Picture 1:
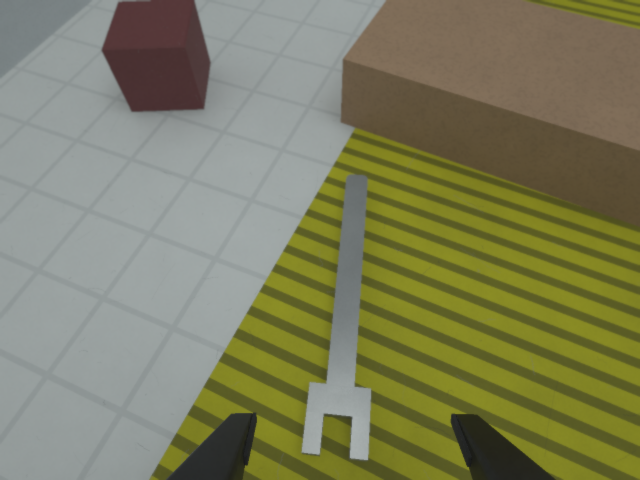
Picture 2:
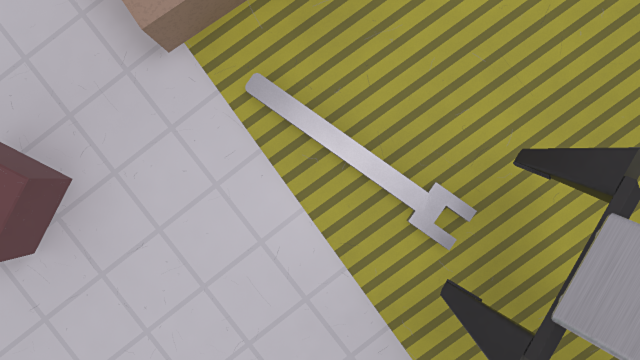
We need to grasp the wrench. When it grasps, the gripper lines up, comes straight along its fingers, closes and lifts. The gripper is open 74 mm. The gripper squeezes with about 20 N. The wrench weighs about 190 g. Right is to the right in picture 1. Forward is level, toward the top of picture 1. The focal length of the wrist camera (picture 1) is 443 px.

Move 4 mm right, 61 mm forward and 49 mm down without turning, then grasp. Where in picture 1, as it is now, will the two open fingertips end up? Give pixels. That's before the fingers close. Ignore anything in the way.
(283, 315) and (418, 315)

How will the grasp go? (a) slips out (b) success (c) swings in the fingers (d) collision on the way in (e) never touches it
e
